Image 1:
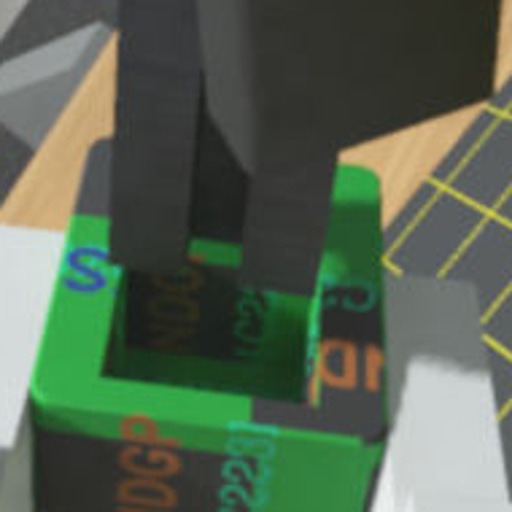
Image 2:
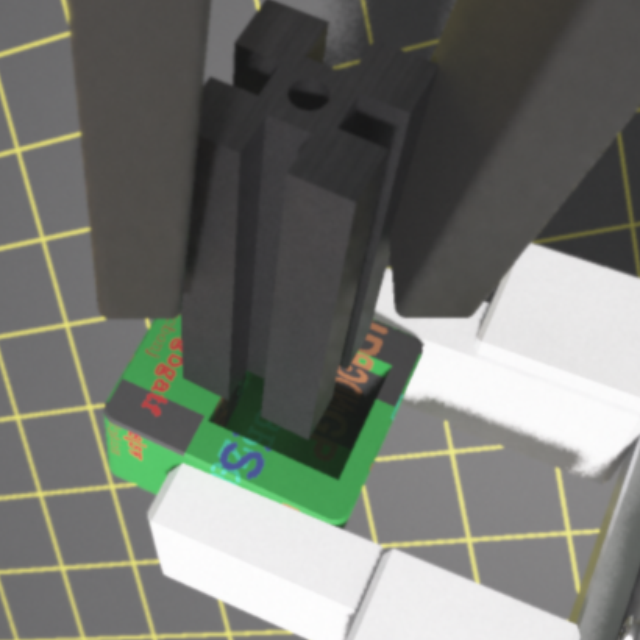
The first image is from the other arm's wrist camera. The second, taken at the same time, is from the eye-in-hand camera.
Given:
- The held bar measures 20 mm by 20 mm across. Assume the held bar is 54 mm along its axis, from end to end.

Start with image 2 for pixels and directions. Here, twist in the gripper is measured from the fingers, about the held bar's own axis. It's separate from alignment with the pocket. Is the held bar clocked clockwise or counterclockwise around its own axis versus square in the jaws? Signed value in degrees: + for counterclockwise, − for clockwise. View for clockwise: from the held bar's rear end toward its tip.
-31
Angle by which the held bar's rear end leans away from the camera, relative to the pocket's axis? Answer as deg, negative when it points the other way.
1
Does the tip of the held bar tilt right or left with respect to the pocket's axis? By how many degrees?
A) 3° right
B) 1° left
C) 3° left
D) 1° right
A
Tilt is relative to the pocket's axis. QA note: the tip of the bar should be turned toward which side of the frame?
Left
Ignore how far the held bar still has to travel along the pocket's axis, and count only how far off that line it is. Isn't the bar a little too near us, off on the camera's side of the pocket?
No
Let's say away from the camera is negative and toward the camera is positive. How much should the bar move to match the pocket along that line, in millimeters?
+0.6 mm
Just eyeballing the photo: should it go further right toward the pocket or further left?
It should go further right.
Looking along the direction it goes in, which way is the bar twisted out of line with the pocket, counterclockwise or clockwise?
It's twisted 3° clockwise out of line.
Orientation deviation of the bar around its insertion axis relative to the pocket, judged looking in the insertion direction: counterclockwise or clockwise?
clockwise
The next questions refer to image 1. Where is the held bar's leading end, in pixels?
[223, 214]
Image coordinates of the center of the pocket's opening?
[216, 309]
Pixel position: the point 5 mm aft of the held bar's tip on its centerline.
[227, 175]
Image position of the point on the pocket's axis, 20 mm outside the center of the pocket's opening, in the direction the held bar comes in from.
[232, 162]
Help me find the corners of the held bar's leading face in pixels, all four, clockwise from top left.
[144, 140], [328, 168], [315, 299], [106, 265]
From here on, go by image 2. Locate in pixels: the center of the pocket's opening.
[301, 393]
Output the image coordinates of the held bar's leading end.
[277, 354]
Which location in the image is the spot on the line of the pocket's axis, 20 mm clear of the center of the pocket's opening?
[319, 327]
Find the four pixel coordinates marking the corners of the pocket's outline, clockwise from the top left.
[266, 311], [391, 365], [338, 480], [207, 421]
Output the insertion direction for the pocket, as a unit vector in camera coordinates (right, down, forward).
[-0.02, 0.43, 0.90]
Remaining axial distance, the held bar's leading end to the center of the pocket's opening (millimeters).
8.8 mm
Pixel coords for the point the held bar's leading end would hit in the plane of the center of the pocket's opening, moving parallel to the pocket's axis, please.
[271, 382]
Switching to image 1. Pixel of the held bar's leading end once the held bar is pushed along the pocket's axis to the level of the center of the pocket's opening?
[217, 275]
